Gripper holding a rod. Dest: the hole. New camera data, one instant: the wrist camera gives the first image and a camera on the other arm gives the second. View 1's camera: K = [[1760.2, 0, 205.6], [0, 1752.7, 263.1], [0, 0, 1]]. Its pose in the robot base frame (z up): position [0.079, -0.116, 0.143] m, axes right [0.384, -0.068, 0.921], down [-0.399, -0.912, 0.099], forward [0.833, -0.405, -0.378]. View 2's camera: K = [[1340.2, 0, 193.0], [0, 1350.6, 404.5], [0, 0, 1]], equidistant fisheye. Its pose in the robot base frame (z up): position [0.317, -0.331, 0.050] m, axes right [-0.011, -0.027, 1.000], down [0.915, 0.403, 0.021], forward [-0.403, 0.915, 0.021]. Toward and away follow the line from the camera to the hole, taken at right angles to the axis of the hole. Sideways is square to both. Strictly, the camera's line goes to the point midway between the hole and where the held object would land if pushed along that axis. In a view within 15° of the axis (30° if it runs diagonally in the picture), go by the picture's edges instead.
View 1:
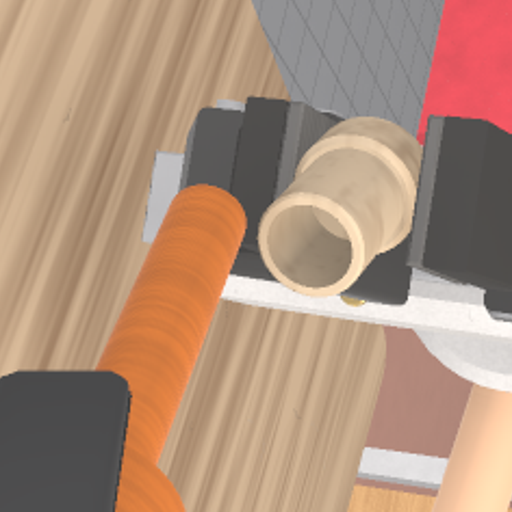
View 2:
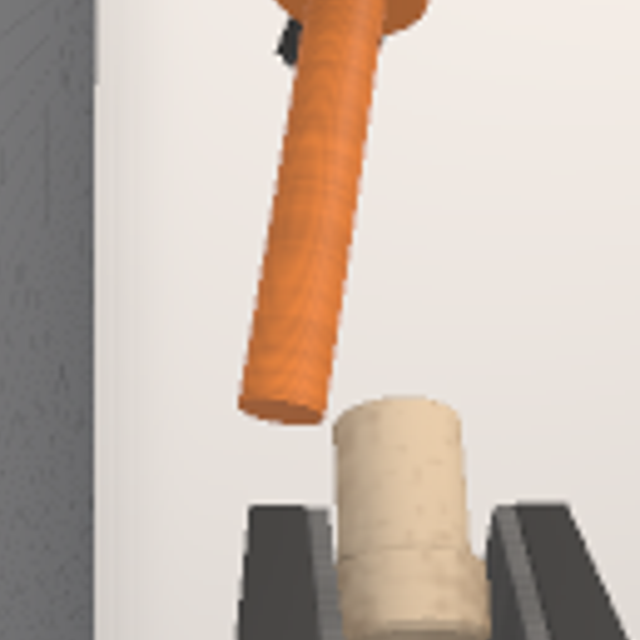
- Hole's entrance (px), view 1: (309, 246)
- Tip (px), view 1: (207, 219)
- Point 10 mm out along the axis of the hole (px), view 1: (279, 280)
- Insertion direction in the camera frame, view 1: [0.39, -0.40, 0.83]
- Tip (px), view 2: (280, 412)
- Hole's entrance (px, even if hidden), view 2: (396, 421)
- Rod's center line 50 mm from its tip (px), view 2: (343, 21)
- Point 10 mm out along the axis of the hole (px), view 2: (390, 337)
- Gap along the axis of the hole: 2.4 mm
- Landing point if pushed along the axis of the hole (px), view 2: (281, 432)
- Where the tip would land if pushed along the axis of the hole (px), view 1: (215, 211)
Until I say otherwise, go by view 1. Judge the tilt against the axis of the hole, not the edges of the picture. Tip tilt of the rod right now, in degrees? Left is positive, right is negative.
+13.1°
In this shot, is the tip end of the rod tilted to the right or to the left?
It's tilted to the left.
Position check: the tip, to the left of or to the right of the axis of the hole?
Left
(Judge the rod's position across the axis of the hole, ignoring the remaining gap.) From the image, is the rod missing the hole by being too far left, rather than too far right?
Yes
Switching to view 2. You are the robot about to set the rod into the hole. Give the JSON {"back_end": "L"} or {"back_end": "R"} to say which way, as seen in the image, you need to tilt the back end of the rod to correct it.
{"back_end": "L"}
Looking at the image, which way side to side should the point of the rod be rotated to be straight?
Right
